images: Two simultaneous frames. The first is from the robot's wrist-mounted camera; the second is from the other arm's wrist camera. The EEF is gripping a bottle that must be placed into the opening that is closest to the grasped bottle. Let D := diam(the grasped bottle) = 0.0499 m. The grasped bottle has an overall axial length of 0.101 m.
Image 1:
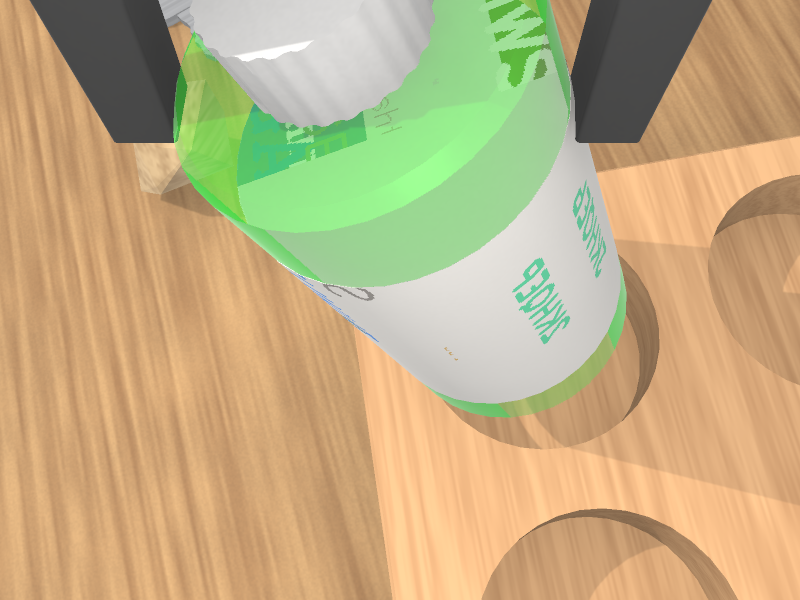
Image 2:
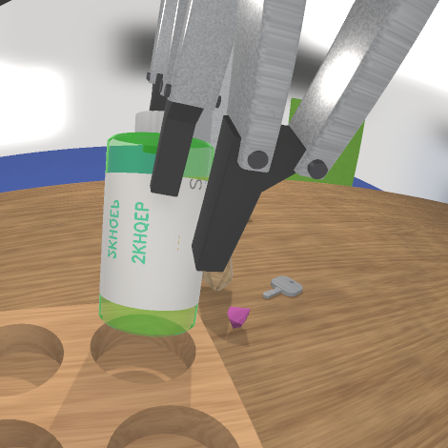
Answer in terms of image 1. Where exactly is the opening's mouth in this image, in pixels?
(537, 330)
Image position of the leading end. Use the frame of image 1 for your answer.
(510, 308)
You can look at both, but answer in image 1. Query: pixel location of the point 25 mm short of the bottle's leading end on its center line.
(479, 261)
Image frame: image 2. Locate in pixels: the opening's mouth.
(143, 345)
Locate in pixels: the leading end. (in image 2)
(146, 319)
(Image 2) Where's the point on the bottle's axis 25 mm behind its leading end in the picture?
(151, 271)
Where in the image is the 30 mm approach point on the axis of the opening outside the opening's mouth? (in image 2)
(146, 296)
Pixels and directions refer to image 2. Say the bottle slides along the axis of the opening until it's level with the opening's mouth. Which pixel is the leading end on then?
(145, 336)
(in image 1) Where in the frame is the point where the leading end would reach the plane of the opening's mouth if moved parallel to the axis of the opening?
(507, 325)
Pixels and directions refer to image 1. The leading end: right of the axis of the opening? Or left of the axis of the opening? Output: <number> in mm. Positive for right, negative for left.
-7.1
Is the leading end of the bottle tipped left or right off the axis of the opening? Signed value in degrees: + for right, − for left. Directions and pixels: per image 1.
16.3
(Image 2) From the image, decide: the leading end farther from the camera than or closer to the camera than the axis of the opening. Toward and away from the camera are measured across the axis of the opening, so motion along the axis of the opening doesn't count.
farther
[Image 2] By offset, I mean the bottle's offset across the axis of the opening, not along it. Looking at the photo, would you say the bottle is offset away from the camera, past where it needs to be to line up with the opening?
Yes
